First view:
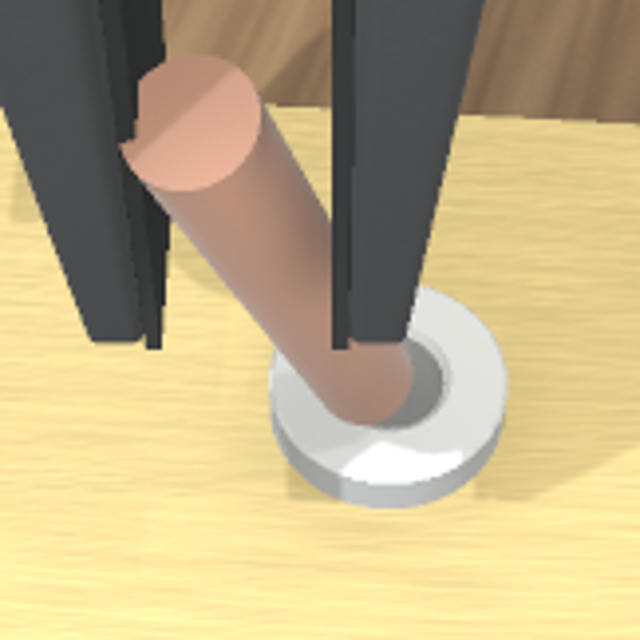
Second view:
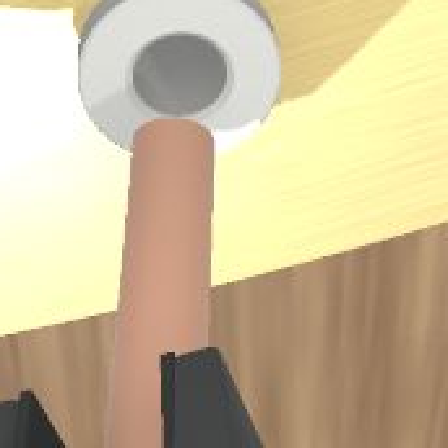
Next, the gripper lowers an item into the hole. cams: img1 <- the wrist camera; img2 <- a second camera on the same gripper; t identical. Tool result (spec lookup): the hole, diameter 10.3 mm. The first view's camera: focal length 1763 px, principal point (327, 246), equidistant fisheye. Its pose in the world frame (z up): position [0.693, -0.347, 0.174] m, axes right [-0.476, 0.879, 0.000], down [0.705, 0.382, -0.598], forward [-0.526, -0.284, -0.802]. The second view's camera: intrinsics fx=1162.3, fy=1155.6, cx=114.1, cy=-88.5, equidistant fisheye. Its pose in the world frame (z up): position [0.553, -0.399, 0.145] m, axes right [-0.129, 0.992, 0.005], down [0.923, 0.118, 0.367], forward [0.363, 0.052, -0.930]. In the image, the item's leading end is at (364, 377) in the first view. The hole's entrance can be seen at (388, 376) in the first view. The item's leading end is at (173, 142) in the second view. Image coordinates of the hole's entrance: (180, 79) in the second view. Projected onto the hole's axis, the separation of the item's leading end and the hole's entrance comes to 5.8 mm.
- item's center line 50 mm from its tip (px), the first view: (219, 166)
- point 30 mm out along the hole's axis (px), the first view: (399, 169)
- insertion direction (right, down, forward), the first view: [0.00, 0.60, 0.80]
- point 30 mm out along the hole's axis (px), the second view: (198, 252)
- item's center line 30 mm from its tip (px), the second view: (157, 402)
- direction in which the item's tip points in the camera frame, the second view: [0.08, -0.66, 0.75]
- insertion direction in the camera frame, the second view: [0.00, -0.37, 0.93]
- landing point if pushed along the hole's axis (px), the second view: (171, 114)
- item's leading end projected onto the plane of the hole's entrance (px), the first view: (363, 411)
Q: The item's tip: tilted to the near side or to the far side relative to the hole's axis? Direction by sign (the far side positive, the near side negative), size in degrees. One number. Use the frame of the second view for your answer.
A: -19
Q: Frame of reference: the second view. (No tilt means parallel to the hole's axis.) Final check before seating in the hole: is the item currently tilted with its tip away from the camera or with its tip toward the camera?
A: It is tilted with its tip 19° toward the camera.
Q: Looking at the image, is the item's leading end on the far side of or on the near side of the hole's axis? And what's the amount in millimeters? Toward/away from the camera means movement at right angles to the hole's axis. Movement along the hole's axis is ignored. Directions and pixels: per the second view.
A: far side, 4 mm
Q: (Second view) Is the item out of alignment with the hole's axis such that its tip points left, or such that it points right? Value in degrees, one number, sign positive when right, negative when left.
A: +7
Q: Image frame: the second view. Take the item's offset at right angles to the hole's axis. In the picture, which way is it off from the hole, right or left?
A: left
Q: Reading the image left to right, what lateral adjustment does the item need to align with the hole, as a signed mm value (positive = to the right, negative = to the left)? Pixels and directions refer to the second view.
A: +1 mm
